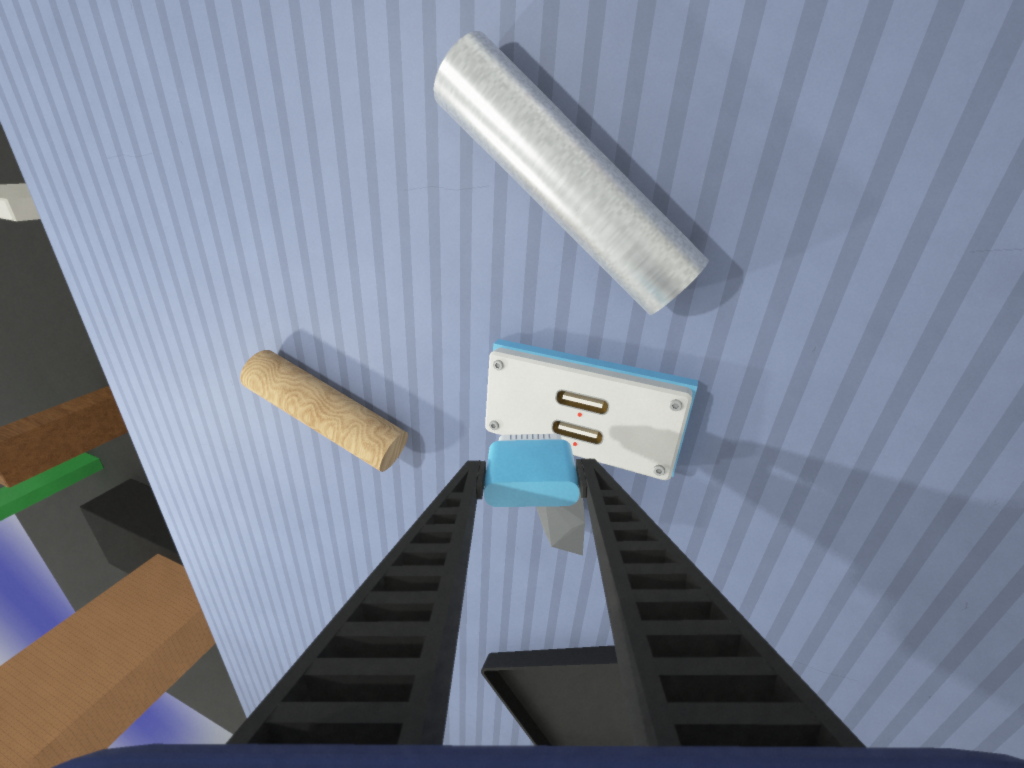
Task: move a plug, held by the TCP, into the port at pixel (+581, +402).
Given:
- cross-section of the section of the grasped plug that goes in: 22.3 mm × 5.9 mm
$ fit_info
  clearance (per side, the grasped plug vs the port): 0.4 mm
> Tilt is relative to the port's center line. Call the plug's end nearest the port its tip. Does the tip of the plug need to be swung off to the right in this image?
Yes.

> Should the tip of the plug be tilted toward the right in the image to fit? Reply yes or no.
yes

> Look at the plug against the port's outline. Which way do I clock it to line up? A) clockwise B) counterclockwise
A

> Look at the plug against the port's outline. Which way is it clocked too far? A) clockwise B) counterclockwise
B

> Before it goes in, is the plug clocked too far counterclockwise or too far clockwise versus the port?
counterclockwise

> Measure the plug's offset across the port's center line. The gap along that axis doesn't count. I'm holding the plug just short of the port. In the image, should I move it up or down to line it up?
down

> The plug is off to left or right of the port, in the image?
Left

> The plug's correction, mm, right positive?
7.3 mm
